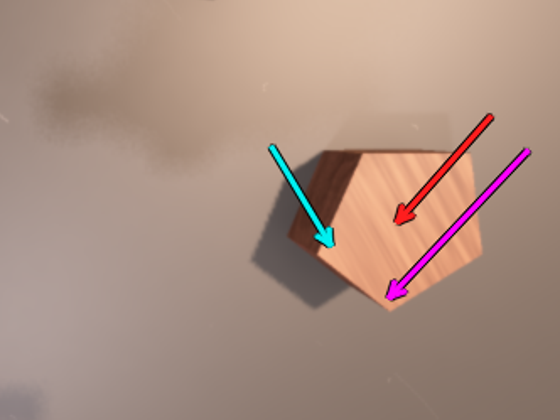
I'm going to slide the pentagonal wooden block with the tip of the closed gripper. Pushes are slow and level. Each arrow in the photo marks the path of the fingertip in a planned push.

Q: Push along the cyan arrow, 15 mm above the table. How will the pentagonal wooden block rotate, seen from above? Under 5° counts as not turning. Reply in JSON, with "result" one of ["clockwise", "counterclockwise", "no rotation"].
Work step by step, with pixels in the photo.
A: The push goes from [271, 147] to [330, 244].
In the photo, it goes mostly down.
The center of mass is at [380, 219]. Projected to the push's height, it's at [373, 217].
The push's line passes left of the center of mass.
Pushing down, left of the center of mass, turns it counterclockwise.
Answer: {"result": "counterclockwise"}
